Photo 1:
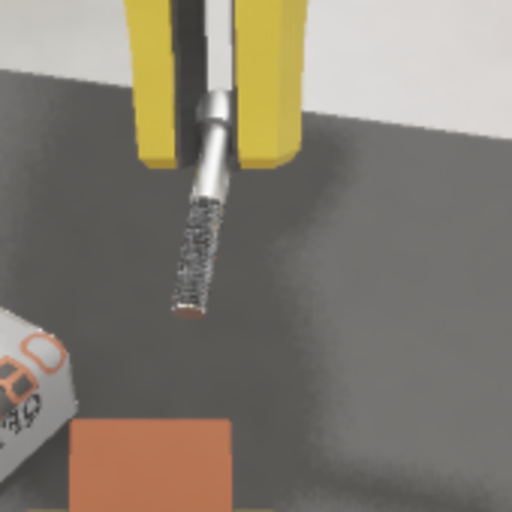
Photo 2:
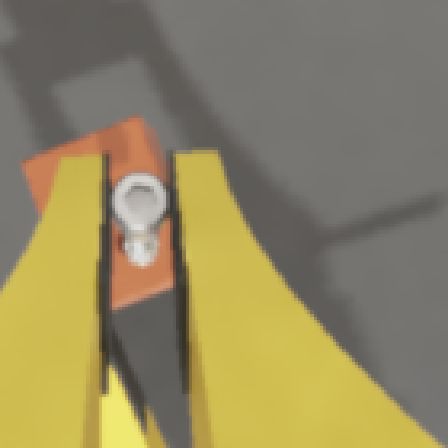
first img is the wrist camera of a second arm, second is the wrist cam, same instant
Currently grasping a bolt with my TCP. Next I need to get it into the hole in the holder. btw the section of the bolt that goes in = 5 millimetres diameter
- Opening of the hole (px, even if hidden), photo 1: [171, 429]
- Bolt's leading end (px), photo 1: [187, 313]
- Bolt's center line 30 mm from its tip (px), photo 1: [222, 122]
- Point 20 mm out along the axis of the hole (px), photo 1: [171, 289]
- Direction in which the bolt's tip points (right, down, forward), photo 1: [-0.17, 0.95, -0.27]
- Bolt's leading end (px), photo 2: [141, 249]
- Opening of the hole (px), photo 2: [135, 239]
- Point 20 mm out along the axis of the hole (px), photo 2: [117, 235]
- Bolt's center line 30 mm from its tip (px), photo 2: [140, 205]
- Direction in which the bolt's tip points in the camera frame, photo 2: [0.02, 0.33, 0.94]
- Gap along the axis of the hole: 15.8 mm
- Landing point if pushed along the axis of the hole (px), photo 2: [154, 251]
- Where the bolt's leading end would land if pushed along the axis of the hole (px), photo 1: [188, 425]

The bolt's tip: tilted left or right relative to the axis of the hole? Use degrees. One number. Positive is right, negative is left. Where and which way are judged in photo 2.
-7.2

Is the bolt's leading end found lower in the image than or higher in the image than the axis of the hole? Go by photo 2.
Lower

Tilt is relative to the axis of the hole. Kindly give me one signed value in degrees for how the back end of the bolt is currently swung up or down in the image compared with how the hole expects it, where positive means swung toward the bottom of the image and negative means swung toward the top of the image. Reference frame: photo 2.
-9.4°

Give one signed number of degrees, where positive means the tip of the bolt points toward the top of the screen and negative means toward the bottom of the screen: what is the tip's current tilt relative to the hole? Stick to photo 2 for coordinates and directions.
-9.4

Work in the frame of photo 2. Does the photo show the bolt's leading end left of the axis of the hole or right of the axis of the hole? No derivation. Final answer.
Right

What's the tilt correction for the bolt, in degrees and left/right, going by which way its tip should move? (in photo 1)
9.9° right

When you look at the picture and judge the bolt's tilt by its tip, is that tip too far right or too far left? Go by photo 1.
The tip is too far left.
